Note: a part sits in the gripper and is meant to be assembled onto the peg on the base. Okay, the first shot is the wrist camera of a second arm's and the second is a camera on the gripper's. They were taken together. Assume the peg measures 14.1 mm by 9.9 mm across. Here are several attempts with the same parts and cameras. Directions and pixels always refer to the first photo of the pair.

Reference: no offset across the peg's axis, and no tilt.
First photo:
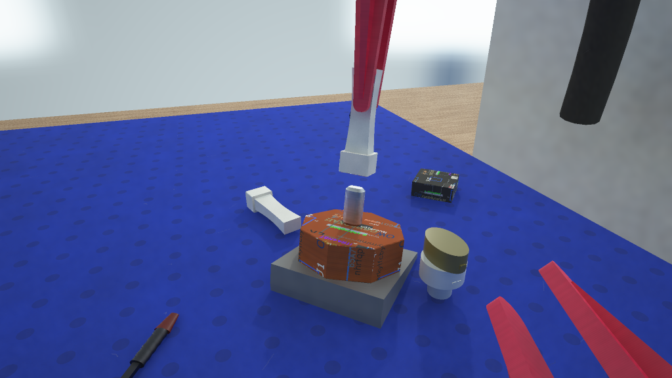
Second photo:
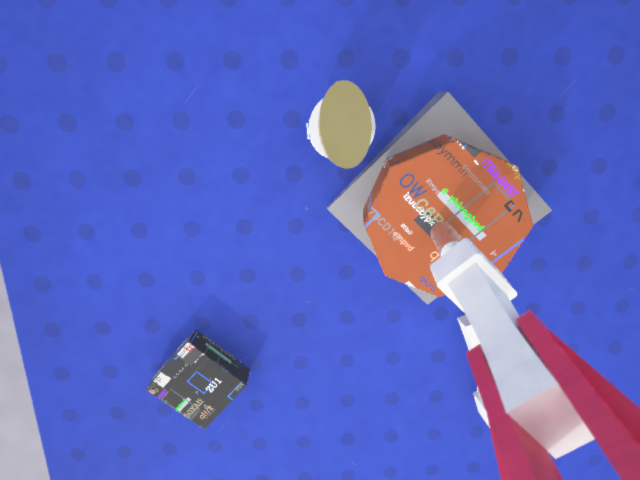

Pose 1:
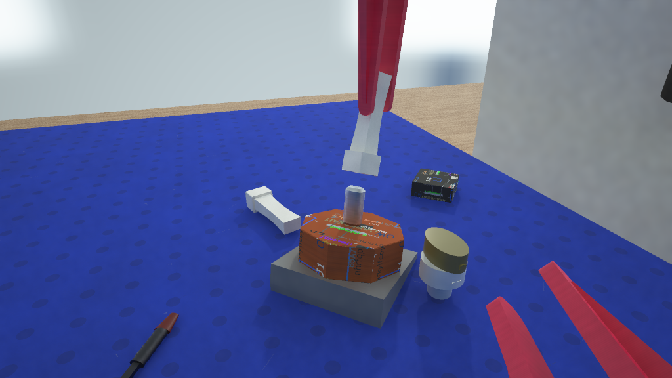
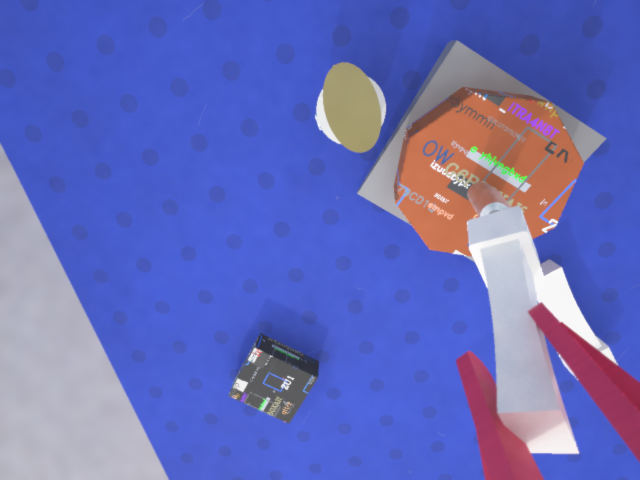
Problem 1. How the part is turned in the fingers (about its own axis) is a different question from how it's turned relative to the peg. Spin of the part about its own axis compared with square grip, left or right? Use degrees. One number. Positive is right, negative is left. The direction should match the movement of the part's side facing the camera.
-16
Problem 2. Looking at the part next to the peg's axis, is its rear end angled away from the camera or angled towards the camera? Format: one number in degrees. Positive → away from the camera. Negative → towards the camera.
+12
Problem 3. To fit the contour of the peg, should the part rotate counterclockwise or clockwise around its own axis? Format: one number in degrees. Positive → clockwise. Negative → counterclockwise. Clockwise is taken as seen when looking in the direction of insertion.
-32
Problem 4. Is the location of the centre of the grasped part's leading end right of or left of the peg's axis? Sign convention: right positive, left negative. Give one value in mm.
+1.5
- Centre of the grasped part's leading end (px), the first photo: (359, 173)

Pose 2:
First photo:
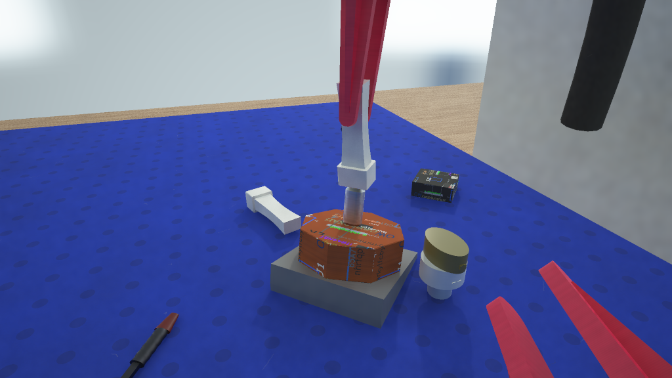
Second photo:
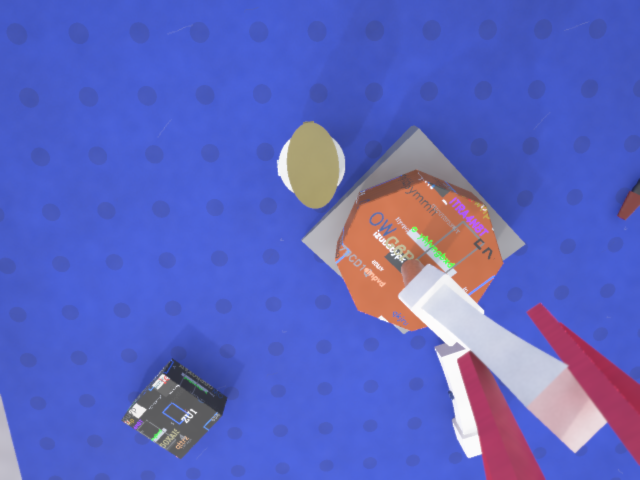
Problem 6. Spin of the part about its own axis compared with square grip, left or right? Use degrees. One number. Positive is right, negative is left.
0
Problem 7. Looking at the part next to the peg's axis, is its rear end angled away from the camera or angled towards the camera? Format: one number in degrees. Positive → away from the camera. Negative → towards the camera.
-15
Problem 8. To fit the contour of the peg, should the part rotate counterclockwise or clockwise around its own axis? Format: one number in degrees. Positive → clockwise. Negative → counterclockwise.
0
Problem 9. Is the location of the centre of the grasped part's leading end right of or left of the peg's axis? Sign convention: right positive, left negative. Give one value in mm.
+0.6
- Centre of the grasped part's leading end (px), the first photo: (357, 182)

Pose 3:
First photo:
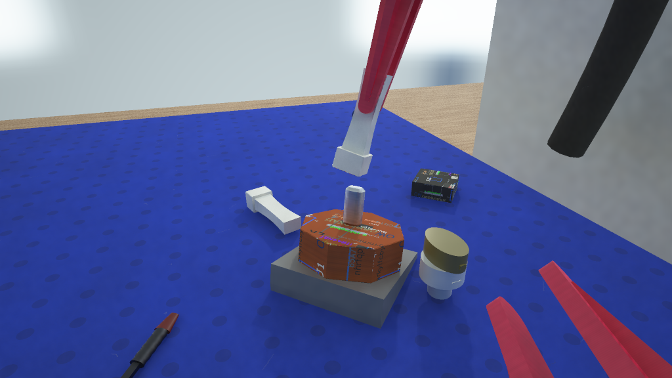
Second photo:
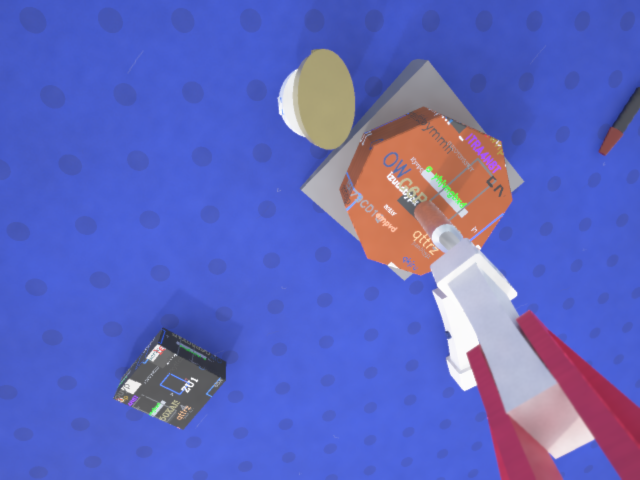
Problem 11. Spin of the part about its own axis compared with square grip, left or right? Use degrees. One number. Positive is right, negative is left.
0
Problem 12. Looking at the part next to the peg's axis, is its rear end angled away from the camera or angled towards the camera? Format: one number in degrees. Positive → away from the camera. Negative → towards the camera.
-2
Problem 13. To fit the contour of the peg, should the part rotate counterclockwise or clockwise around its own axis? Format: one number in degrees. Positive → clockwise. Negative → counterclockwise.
0
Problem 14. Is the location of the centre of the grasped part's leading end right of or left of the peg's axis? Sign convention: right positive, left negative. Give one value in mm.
-5.4
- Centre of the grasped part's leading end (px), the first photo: (349, 170)
